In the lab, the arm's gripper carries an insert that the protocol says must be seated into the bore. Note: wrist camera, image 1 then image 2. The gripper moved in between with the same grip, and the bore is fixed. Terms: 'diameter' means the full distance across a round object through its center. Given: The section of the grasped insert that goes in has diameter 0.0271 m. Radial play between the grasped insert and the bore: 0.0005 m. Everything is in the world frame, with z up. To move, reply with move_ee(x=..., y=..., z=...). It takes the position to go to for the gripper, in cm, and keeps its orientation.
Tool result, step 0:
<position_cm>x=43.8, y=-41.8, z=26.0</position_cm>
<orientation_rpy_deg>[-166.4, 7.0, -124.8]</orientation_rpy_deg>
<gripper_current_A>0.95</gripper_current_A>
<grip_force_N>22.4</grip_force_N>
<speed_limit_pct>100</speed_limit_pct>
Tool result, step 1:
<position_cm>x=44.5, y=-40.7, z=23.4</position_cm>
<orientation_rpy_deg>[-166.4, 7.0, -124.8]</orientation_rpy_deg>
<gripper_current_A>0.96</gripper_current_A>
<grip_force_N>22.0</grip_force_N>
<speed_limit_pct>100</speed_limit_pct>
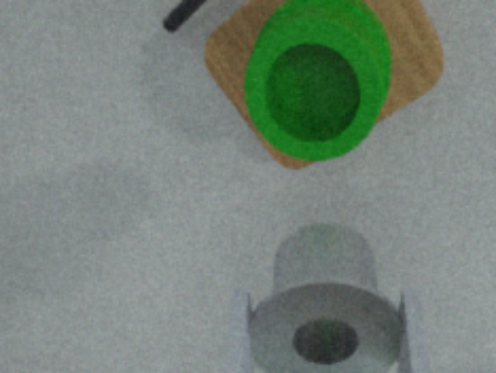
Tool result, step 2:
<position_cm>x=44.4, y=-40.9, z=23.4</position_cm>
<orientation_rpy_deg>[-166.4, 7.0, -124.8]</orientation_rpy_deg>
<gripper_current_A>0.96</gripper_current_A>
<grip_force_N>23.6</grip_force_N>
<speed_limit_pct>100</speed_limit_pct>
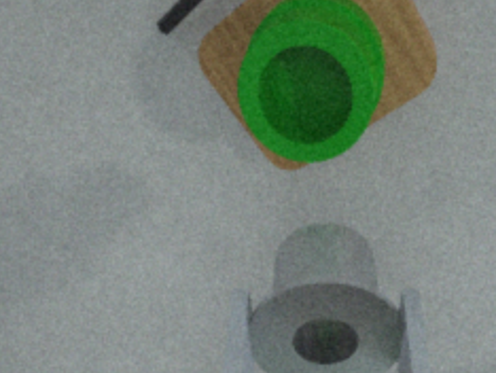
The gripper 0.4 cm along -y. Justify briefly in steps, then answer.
Now at x=44.4, y=-40.9, z=23.4
Move by x=0.0, y=-0.4, z=0.0
x: 44.4 + 0.0 = 44.4
y: -40.9 - 0.4 = -41.3
z: 23.4 + 0.0 = 23.4
=> move_ee(x=44.4, y=-41.3, z=23.4)
